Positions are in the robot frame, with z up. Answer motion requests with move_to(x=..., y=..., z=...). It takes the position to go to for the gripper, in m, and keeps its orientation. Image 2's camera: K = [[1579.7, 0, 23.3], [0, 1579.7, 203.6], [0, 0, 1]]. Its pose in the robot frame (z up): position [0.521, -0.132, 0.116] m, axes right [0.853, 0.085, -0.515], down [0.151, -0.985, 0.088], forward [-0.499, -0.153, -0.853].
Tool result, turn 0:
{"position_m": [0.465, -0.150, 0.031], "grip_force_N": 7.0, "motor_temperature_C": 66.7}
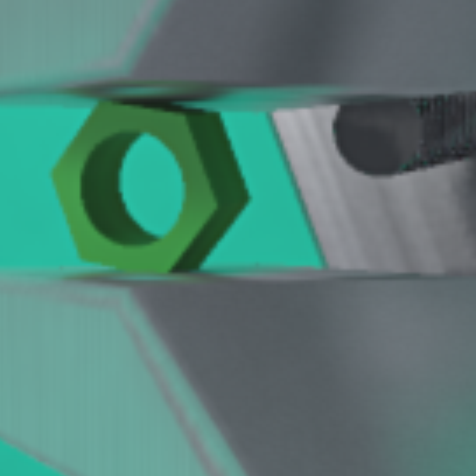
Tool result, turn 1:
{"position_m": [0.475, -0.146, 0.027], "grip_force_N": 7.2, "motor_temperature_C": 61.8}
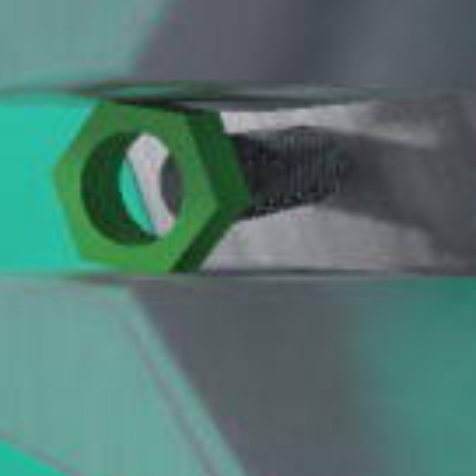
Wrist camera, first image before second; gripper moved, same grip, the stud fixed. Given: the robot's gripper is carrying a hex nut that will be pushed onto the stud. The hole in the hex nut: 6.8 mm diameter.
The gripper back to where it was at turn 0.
move_to(x=0.465, y=-0.150, z=0.031)
